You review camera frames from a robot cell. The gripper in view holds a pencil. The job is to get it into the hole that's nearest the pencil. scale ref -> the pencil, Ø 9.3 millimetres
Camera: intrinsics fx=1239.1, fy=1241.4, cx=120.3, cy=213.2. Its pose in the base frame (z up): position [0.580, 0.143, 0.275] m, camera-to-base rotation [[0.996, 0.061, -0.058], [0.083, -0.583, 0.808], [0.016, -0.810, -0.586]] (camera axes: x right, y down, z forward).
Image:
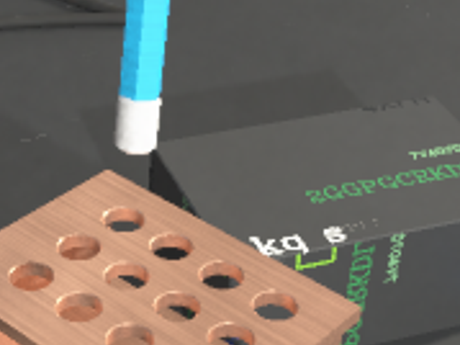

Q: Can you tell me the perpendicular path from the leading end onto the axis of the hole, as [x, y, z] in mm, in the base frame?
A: [-1.3, 3.7, 0.0]
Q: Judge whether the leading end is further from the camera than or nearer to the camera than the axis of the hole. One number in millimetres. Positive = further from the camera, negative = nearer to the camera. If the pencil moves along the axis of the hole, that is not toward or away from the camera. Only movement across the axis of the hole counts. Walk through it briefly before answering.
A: Leading end at (134, 148), hole at (126, 275)
Gap along the axis ≈ 39.2 mm
Pushed straight in, it lands at (130, 285)
Its miss has a component of 9.9 px nearer to the camera
Scale that way ≈ 2.61 px/mm
Offset = 9.9 / 2.61 = 3.8 mm
Answer: -3.8
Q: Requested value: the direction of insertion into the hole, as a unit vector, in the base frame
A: [0.00, 0.00, -1.00]
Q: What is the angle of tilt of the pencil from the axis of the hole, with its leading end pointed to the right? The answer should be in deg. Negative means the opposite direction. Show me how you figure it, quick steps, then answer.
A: Leading end at (134, 148)
30 mm back along its center line: (146, 17)
If it were straight, that would be at (137, 26)
The difference has a component of 9.1 px to the right
At about 4.77 px/mm, that's 9.1 / 4.77 = 1.9 mm
Its tail end leans asin(1.9 / 30) = 4° that way, so its leading end points to the left
Answer: -4
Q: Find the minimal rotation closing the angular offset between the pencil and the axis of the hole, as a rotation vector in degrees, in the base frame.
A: [11, -3, 0]
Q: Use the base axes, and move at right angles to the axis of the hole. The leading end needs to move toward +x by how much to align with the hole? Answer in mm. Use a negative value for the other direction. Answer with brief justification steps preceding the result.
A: Move to the right ≈ -1.1 mm, along [1.00, 0.06, 0.00]
Move further from the camera ≈ 3.8 mm, along [-0.06, 1.00, 0.00]
x: -1.1 × 1.0 + 3.8 × -0.06 = -1.3 mm
Answer: -1.3
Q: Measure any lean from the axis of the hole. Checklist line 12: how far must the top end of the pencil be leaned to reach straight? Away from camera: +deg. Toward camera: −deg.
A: -10°
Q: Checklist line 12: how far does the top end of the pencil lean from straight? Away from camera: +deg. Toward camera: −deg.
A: 10°
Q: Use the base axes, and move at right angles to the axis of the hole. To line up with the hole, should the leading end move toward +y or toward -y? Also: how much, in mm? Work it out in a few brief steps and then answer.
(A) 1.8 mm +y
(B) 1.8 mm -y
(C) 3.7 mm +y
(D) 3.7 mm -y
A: Move to the right ≈ -1.1 mm, along [1.00, 0.06, 0.00]
Move further from the camera ≈ 3.8 mm, along [-0.06, 1.00, 0.00]
y: -1.1 × 0.06 + 3.8 × 1.0 = 3.7 mm
Answer: C
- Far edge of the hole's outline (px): (127, 262)
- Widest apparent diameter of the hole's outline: 43 px
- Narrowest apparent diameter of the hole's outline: 27 px
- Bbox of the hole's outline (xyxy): [105, 262, 148, 289]
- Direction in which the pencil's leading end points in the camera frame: [-0.08, 0.90, 0.43]
